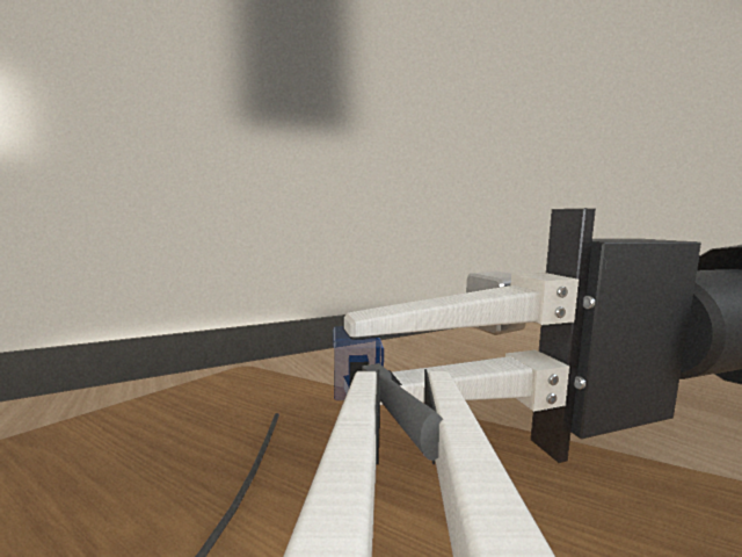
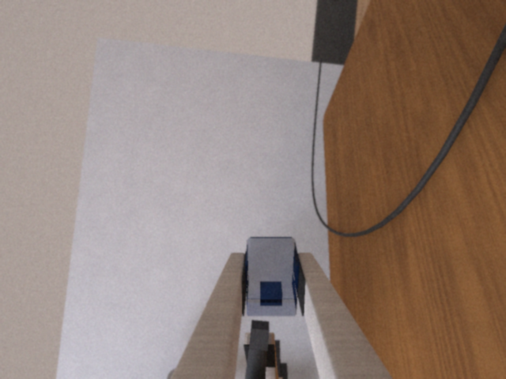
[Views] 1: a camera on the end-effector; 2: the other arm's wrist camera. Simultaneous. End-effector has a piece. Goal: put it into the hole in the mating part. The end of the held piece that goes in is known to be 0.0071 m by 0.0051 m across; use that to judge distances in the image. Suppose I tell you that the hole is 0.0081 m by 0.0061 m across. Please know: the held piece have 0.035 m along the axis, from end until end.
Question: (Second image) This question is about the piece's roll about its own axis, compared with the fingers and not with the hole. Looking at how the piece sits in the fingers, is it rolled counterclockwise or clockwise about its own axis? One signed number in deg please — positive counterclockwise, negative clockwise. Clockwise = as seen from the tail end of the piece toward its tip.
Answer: 2
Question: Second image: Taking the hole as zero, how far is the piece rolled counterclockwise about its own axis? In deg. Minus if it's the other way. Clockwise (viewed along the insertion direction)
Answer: 2
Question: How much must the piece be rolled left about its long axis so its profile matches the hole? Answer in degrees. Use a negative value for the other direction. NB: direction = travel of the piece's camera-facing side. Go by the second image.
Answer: -2
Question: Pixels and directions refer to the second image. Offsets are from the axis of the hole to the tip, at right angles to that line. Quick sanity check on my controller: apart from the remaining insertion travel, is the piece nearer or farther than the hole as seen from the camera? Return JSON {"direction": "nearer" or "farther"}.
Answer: {"direction": "nearer"}
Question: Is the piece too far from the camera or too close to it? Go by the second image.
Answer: Too close to the camera, by 2.5 mm.
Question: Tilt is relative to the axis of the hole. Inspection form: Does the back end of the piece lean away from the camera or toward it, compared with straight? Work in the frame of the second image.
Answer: The back end leans 14° toward the camera.
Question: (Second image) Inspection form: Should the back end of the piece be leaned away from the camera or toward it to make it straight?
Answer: The back end should be leaned 14° away from the camera.
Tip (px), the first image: [370, 376]
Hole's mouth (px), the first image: [359, 374]
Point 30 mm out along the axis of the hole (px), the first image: [369, 429]
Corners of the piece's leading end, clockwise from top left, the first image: [361, 365], [378, 362], [379, 387], [362, 390]
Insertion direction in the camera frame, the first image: [-0.14, -0.16, 0.98]
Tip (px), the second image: [260, 324]
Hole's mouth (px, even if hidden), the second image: [270, 299]
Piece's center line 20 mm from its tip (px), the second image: [256, 369]
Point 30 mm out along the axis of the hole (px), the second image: [269, 351]
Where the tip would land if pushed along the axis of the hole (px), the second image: [260, 304]
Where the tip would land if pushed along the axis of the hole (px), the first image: [367, 361]
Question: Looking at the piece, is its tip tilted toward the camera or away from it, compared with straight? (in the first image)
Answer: away
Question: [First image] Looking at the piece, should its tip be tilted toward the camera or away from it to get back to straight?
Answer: toward
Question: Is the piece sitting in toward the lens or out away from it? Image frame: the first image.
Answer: in
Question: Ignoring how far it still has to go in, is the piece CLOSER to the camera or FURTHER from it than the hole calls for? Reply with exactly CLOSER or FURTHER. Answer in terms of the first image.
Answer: CLOSER
